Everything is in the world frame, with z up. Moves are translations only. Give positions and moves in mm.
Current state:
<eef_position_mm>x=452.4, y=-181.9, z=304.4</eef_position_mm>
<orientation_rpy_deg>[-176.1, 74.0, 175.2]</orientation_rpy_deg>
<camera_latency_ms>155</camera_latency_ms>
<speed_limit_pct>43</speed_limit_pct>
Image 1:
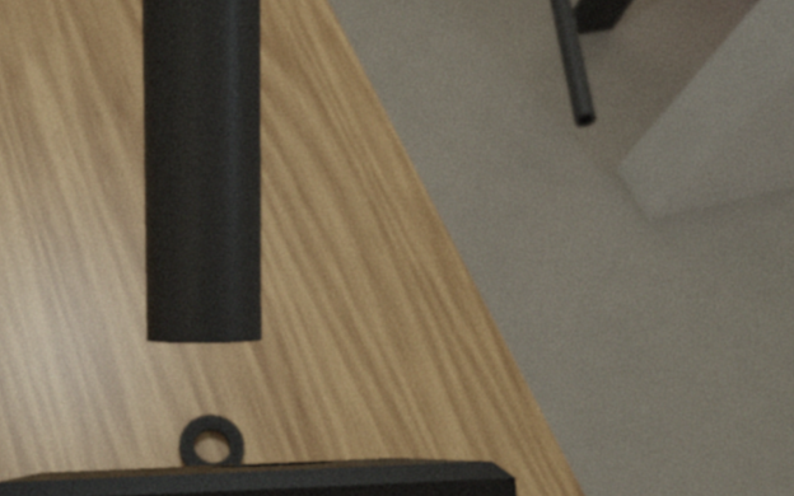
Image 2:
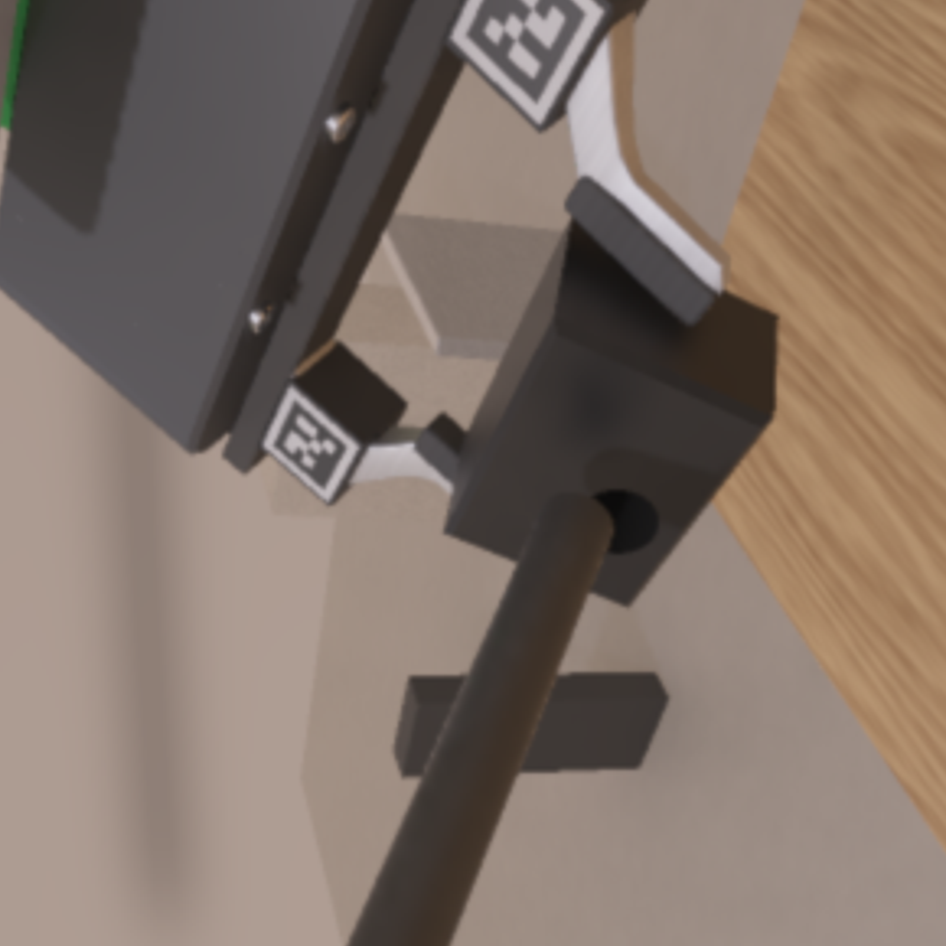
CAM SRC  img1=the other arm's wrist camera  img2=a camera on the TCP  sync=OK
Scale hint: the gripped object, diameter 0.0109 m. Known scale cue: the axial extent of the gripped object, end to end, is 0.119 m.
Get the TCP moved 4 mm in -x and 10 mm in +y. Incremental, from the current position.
x=-4.0, y=10.0, z=0.0

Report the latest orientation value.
[-176.1, 74.0, 175.2]
